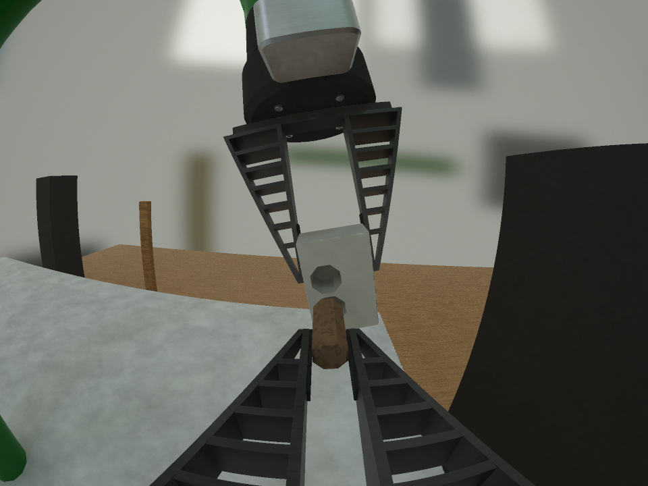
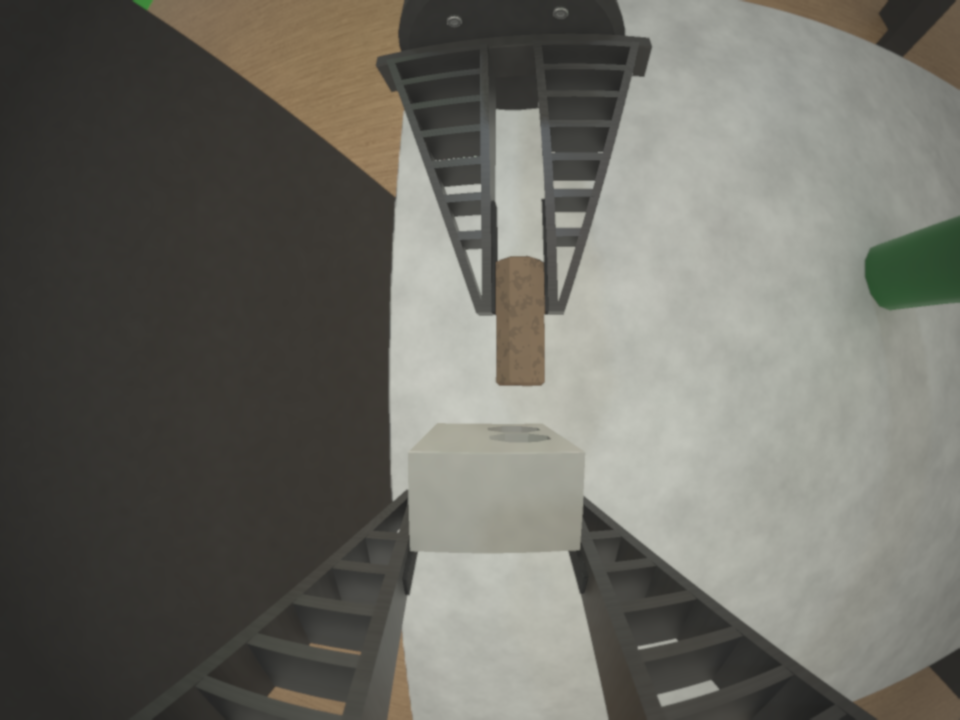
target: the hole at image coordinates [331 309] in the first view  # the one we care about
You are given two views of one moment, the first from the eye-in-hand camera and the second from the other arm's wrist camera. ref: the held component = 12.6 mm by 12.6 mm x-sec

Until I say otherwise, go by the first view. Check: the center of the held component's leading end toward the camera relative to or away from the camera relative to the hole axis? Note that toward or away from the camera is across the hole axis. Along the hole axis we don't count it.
toward
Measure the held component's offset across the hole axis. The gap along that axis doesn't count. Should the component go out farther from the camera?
Yes
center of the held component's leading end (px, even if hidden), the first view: x=327, y=309
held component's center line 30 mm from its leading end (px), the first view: x=330, y=351
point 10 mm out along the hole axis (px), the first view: x=332, y=320
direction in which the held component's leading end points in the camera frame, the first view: [-0.01, -0.26, 0.96]
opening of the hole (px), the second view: x=513, y=429
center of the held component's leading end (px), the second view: x=520, y=385
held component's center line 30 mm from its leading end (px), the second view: x=520, y=274
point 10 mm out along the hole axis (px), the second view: x=513, y=393
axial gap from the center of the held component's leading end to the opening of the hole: 12 mm
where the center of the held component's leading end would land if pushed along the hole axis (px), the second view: x=519, y=432
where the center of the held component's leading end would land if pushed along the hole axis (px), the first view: x=327, y=297
